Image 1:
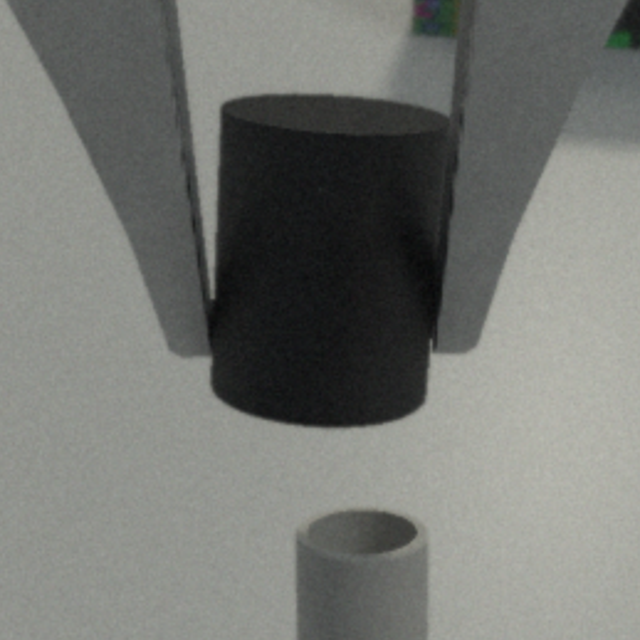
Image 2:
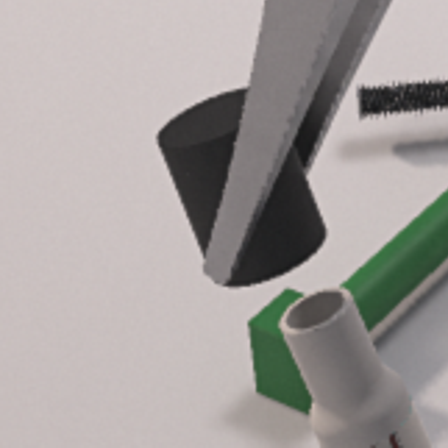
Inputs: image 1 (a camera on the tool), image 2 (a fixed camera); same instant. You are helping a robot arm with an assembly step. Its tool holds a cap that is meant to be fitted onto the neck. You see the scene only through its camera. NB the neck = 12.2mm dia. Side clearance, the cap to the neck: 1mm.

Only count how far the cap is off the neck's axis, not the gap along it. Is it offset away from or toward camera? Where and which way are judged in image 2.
Toward
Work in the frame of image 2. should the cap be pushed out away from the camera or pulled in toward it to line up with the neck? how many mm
pushed out away from the camera, 2.5 mm
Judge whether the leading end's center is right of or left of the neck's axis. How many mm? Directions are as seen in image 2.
2.8 mm left
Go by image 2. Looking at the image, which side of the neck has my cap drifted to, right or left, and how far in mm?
Left, 2.8 mm
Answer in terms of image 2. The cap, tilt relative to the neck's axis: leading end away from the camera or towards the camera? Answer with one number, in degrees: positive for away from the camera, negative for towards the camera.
-3
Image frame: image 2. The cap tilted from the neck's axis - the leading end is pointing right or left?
Left
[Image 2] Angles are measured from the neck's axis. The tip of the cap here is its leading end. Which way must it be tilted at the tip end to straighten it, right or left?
right
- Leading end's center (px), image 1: [318, 391]
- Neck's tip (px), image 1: [362, 531]
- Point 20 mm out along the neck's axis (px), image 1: [361, 318]
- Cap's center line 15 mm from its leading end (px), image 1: [329, 223]
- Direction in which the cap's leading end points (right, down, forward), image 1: [-0.06, 0.92, 0.38]
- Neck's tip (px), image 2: [315, 309]
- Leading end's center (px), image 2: [270, 254]
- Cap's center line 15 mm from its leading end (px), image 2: [236, 169]
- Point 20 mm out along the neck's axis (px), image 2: [267, 204]
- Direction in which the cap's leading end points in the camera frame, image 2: [0.32, 0.92, 0.22]
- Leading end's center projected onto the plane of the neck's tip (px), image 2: [302, 324]
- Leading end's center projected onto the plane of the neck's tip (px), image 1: [320, 530]
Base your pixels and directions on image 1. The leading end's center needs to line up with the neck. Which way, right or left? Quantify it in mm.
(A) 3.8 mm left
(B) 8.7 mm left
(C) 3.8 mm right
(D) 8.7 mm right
C
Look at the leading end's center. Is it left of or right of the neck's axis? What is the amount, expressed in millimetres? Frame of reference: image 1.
3.8 mm left
